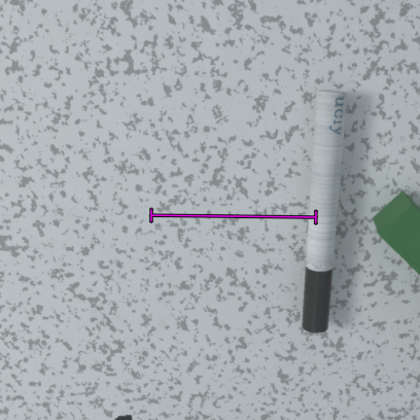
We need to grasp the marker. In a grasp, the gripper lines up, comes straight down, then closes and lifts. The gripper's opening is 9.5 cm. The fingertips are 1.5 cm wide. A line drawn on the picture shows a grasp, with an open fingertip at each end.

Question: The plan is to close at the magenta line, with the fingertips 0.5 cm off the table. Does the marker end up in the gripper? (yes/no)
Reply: no
